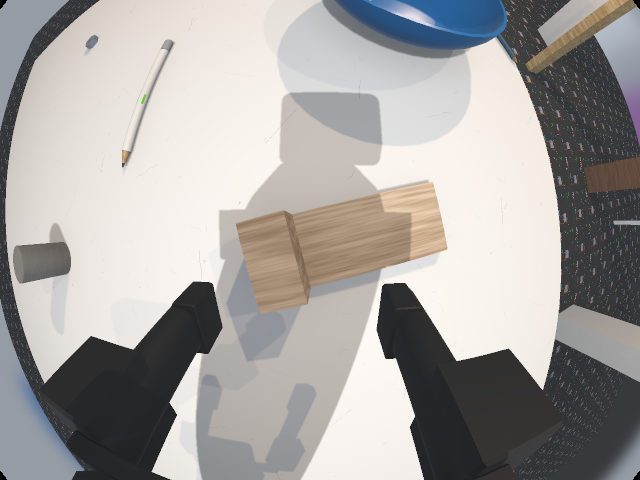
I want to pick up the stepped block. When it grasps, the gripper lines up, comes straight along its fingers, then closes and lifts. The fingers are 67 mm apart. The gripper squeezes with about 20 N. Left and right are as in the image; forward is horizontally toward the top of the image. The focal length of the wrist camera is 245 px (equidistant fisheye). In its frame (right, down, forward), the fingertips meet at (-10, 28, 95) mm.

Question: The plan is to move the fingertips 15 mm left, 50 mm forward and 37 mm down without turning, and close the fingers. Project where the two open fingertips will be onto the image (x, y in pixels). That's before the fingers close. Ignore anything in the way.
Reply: (218, 198) and (337, 195)

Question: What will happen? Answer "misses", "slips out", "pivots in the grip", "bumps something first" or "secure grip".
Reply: slips out

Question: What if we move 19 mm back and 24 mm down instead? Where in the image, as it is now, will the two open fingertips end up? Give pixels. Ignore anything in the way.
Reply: (239, 326) and (366, 328)

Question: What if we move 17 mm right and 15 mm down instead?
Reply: (263, 298) and (405, 297)
